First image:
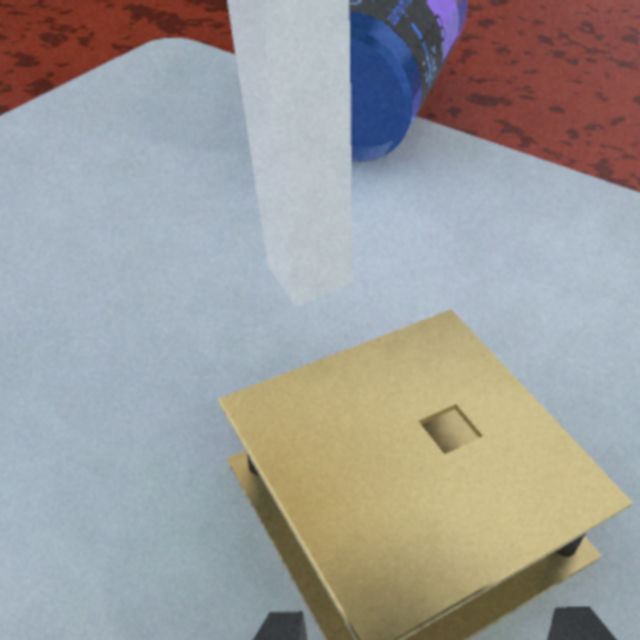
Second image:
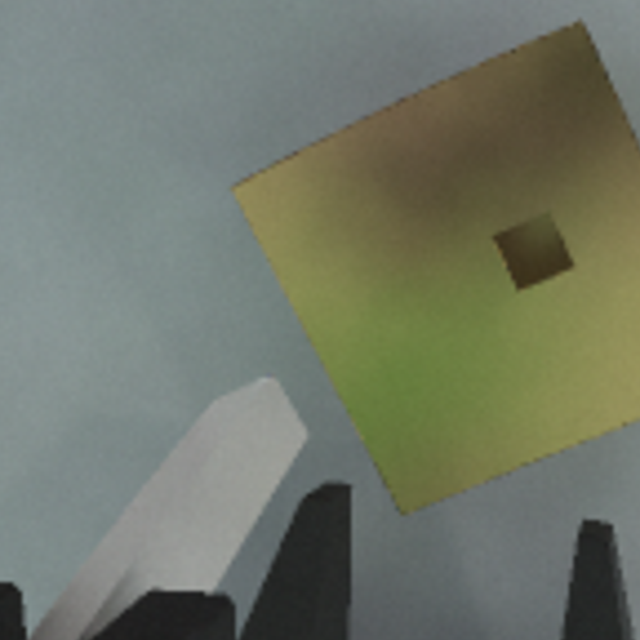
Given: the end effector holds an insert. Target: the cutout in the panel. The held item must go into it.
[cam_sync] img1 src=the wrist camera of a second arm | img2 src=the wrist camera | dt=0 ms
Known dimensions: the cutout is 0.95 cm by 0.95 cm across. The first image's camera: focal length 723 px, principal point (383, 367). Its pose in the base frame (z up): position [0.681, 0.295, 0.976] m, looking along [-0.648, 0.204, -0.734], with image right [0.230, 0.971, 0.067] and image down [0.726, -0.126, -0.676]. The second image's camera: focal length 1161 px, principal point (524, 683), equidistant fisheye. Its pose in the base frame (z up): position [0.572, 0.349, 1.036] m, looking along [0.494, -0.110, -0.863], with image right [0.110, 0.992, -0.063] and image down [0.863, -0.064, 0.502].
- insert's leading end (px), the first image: (309, 274)
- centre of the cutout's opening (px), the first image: (450, 428)
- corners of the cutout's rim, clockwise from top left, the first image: (417, 420), (456, 403), (483, 436), (444, 454)
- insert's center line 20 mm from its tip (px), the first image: (299, 153)
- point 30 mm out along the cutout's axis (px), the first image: (474, 320)
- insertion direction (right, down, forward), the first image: [-0.07, 0.68, 0.73]
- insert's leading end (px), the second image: (260, 417)
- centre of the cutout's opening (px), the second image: (533, 251)
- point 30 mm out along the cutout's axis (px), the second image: (520, 288)
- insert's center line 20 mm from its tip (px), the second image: (200, 501)
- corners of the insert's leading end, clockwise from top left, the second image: (213, 400), (273, 373), (309, 435), (249, 460)
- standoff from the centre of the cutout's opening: 50.6 mm
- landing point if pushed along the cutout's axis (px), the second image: (349, 322)
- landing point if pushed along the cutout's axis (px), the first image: (311, 483)

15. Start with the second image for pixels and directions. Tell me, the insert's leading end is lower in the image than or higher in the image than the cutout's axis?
lower

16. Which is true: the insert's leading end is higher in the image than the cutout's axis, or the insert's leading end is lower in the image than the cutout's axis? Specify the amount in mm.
10.9 mm lower

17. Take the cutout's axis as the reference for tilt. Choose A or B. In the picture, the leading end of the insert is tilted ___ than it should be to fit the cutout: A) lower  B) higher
B

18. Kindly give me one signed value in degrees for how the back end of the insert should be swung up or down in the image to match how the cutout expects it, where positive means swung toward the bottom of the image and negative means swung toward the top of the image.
-8°

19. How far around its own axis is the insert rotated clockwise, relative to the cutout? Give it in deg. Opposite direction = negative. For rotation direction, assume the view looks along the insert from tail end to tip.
0

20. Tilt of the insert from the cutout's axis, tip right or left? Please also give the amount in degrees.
3 degrees right

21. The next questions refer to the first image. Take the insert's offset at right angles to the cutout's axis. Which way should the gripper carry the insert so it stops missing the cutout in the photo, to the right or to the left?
It should carry it to the right.

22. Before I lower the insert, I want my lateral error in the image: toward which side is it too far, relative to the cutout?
The left.

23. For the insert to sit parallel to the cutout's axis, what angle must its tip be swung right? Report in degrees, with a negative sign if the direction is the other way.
-2

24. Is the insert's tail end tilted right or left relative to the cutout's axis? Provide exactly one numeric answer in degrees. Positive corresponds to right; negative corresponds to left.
-2
